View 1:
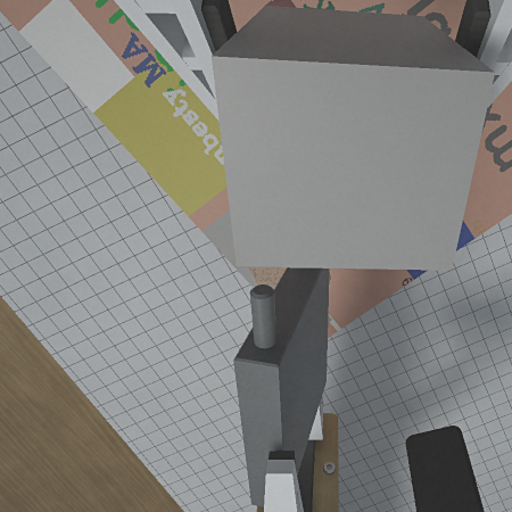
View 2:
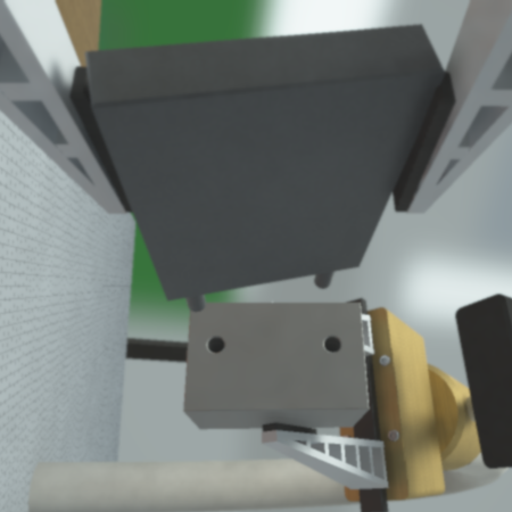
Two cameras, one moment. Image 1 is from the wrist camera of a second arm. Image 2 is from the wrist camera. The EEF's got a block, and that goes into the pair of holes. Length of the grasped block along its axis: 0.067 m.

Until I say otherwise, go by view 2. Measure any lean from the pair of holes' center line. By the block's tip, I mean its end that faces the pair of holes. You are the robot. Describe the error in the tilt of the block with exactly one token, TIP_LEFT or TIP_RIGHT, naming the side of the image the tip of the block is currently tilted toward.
TIP_LEFT

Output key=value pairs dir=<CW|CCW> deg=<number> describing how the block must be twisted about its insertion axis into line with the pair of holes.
dir=CW deg=12.9

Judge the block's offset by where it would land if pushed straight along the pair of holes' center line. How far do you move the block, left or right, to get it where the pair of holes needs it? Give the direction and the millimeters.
3 mm right

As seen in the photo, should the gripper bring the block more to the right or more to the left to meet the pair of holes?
It should bring it more to the right.

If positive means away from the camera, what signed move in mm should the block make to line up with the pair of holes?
-9 mm

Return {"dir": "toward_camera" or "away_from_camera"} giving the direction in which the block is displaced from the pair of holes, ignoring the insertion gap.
{"dir": "away_from_camera"}

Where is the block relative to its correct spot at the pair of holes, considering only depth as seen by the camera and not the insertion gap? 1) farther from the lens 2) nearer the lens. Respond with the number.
1

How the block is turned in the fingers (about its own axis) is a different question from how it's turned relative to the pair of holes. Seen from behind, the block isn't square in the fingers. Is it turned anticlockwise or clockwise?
anticlockwise

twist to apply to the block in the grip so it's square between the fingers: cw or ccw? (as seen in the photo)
cw

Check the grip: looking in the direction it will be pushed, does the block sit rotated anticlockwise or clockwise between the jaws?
It sits rotated anticlockwise between the jaws.
